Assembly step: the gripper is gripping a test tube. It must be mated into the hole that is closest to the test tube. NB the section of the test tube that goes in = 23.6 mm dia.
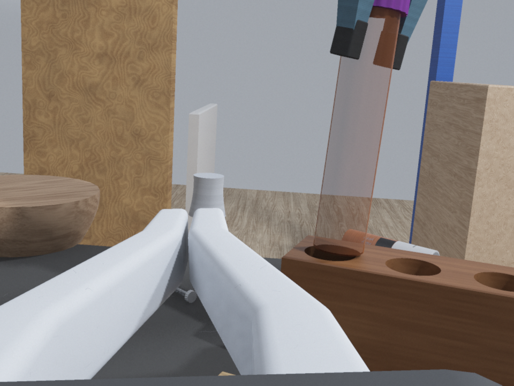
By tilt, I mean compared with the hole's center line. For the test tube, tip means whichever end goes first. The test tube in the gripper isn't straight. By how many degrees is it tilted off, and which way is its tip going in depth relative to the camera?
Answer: 5°, tip toward the camera
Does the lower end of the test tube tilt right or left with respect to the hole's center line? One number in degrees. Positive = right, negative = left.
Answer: -3
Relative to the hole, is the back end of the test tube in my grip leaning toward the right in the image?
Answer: Yes
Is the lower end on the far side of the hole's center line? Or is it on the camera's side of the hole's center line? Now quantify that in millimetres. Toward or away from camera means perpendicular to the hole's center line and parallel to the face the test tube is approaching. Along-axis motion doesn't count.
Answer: Far side, 2 mm
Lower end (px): (338, 250)
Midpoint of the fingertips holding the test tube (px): (366, 62)
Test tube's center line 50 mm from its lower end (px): (354, 143)
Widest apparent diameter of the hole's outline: 52 px
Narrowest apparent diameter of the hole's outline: 15 px
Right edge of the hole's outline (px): (356, 255)
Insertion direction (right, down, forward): [-0.06, 0.98, 0.20]
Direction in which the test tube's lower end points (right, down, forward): [-0.13, 0.98, 0.13]
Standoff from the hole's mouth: 1 mm
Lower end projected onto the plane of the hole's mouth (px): (337, 252)
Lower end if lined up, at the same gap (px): (330, 250)
